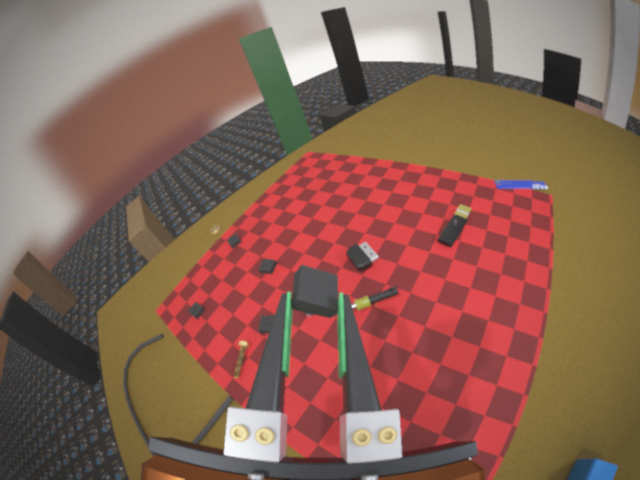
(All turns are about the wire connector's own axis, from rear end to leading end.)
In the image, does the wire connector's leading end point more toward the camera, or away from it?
Away
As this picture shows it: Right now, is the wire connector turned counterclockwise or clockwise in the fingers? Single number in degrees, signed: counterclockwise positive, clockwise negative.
-25
